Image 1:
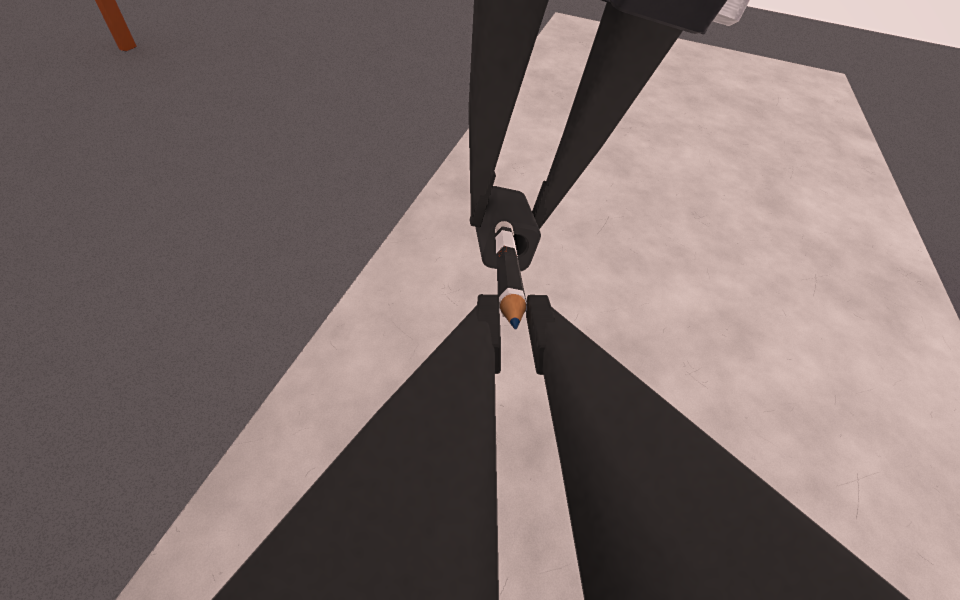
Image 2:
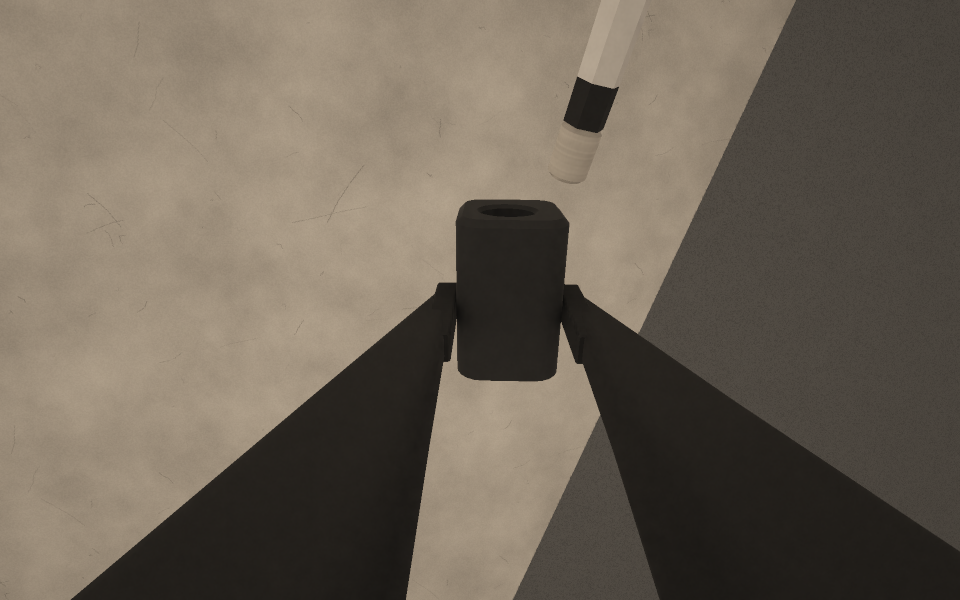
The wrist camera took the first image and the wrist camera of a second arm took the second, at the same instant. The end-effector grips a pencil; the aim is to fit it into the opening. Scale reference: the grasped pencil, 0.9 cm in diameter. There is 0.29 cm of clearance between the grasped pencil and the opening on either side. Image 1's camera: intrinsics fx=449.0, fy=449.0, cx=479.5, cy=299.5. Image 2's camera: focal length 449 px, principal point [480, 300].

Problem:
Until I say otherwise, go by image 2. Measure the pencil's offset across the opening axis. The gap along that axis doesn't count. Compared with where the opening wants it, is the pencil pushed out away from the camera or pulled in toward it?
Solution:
Pulled in

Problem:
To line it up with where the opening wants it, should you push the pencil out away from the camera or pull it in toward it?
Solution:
Push out

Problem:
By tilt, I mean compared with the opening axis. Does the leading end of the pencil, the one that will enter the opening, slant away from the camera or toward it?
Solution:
away

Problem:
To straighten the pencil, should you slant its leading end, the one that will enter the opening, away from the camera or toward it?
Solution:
toward

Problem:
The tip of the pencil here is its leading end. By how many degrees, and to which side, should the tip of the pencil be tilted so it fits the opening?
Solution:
13° to the right

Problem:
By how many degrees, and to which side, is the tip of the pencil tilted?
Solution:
13° to the left

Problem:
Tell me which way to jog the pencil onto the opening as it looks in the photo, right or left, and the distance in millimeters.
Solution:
Left, 13.7 millimeters

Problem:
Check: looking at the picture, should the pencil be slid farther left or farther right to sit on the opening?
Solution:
Farther left
